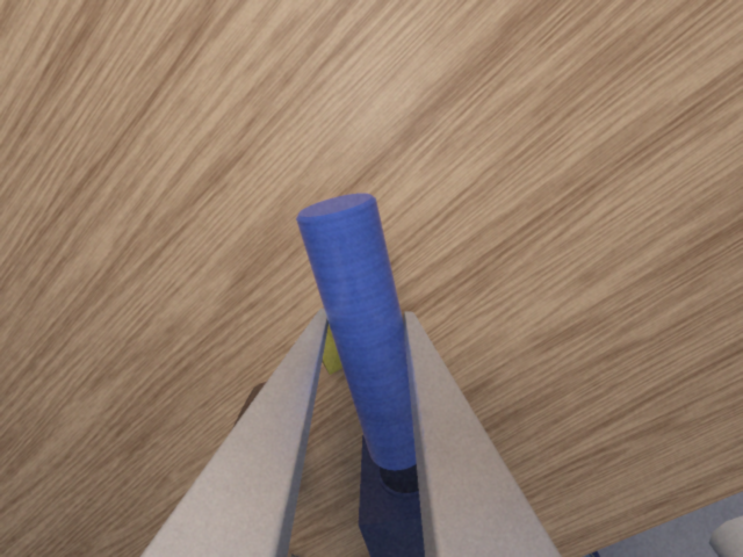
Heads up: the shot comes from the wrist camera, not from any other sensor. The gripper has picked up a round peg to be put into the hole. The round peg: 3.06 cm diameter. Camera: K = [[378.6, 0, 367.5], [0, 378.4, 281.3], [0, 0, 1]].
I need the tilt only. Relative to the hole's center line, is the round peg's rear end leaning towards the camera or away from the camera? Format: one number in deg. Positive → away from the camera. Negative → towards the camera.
1
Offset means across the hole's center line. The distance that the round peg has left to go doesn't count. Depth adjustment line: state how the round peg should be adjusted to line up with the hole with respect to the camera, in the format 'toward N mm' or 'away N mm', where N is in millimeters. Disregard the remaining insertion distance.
away 7 mm
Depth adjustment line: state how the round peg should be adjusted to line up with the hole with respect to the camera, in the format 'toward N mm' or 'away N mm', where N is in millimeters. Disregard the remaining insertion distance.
away 7 mm
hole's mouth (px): [407, 465]
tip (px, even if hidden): [399, 445]
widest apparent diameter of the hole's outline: 58 px
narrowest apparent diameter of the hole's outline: 50 px
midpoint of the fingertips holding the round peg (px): [366, 314]
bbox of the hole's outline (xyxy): [379, 441, 437, 493]
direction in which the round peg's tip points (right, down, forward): [0.22, 0.89, 0.40]
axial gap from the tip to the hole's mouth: 25 mm
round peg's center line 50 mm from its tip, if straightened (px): [377, 367]
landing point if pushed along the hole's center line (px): [408, 478]
